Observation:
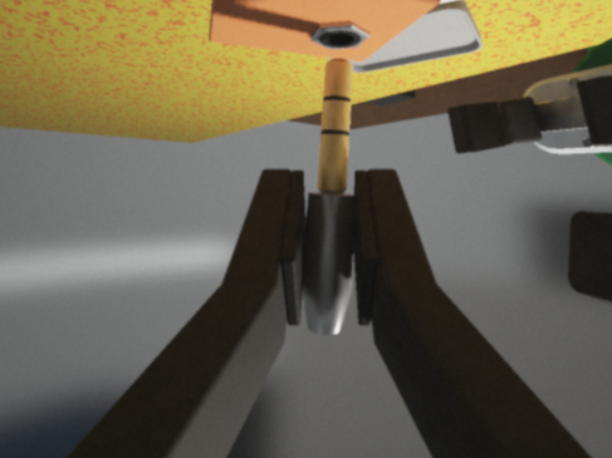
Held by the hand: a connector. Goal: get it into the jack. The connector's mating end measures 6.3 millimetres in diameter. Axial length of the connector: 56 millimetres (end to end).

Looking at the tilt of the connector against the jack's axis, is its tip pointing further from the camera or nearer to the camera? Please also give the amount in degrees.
2° nearer
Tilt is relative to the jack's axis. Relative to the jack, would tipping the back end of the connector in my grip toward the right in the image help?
Yes
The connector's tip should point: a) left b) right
a
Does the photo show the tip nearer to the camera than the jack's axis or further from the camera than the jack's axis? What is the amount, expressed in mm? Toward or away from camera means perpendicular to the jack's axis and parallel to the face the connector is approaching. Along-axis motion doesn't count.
0 mm
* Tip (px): [339, 61]
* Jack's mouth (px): [339, 39]
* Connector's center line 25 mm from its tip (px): [332, 170]
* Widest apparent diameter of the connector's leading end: 19 px
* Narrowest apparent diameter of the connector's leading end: 6 px
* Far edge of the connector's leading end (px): [339, 64]
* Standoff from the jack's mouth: 5 mm
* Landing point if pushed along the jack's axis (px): [338, 40]
